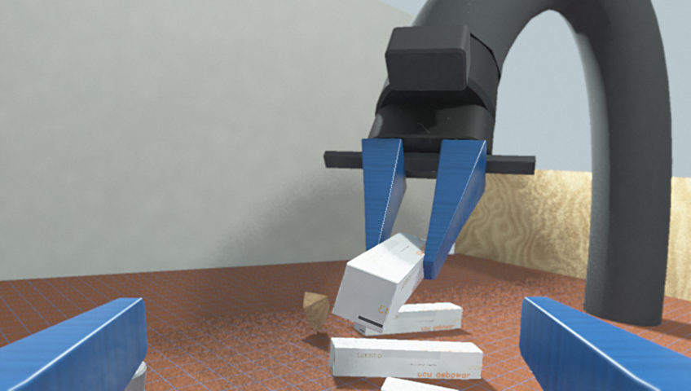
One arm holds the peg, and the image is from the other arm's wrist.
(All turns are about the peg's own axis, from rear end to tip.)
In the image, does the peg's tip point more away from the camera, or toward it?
toward

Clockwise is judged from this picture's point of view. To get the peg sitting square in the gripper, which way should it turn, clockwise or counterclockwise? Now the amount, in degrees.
15 degrees counterclockwise
